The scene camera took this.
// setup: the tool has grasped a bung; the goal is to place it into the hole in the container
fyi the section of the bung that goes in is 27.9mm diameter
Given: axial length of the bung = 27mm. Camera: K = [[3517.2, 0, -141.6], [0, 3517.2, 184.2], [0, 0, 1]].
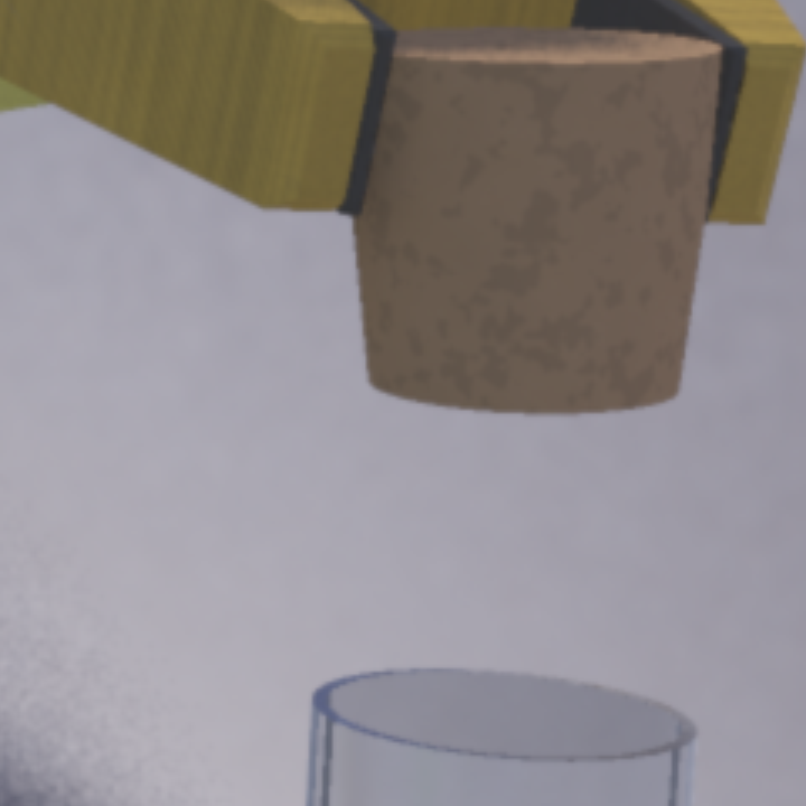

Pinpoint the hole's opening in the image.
[502, 712]
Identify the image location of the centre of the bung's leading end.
[522, 383]
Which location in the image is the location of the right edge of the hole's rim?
[681, 728]
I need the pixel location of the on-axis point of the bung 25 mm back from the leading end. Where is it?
[530, 75]
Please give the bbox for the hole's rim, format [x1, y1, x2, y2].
[328, 672, 681, 756]
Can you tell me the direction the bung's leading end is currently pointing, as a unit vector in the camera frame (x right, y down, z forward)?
[0.00, 0.99, 0.14]
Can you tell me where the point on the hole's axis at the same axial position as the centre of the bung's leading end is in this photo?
[522, 383]
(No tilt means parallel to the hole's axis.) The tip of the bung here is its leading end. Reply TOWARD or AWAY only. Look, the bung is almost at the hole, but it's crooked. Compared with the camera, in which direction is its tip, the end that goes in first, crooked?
AWAY
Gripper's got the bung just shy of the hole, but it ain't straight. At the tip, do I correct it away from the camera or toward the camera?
Toward
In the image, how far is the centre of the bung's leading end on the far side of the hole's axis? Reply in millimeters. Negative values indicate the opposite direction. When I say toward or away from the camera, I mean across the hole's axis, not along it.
0.0
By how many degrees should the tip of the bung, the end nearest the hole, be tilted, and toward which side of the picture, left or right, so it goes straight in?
2.0° to the left
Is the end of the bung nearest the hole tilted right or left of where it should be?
right
